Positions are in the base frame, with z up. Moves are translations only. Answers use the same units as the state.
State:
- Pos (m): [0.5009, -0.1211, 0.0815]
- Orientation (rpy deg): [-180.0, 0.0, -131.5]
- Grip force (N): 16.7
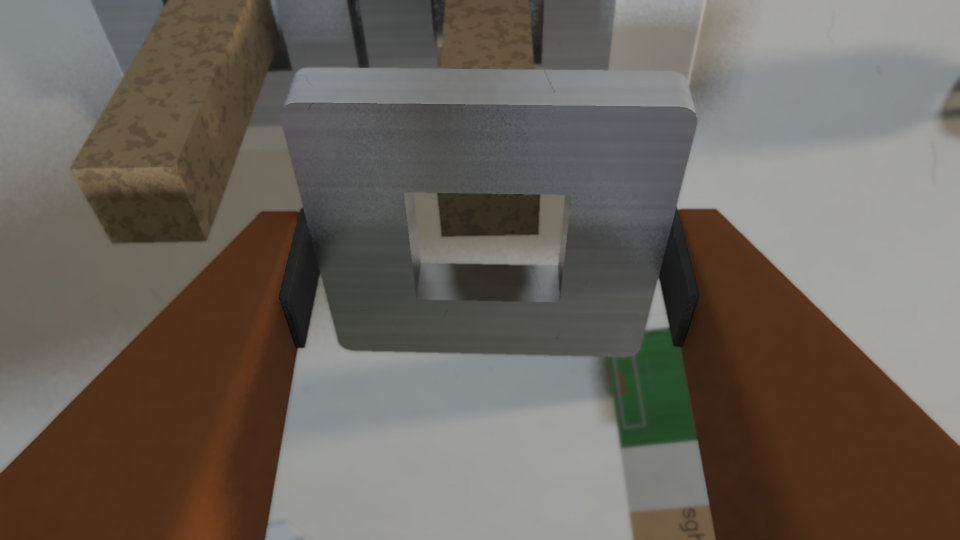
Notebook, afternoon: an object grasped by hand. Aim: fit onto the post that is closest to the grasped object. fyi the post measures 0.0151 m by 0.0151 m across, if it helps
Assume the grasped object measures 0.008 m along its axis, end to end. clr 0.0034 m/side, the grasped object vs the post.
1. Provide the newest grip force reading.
16.7 N
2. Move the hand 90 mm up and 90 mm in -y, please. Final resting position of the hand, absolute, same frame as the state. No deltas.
[0.5009, -0.2111, 0.1715]
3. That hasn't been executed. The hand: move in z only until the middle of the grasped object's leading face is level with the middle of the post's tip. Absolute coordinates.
[0.5009, -0.1211, 0.0805]
